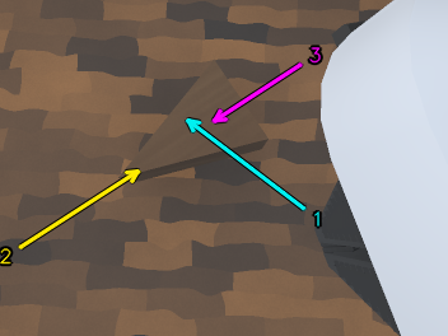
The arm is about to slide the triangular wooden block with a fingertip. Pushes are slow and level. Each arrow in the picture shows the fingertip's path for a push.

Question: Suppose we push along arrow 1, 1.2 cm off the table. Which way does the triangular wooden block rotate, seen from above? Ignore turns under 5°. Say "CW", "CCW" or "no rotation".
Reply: CCW
